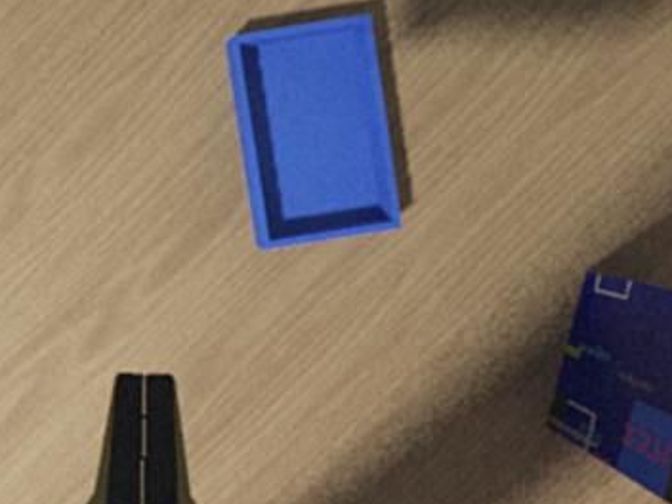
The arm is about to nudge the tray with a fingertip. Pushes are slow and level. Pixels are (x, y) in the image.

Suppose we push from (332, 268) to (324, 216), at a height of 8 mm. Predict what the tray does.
It slides along with almost no turn.
